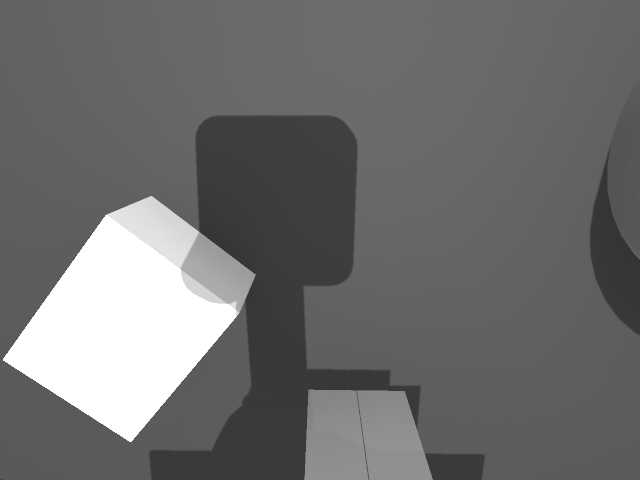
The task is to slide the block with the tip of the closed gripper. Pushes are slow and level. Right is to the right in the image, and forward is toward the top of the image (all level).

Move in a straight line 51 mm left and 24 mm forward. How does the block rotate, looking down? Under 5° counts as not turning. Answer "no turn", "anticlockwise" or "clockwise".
no turn
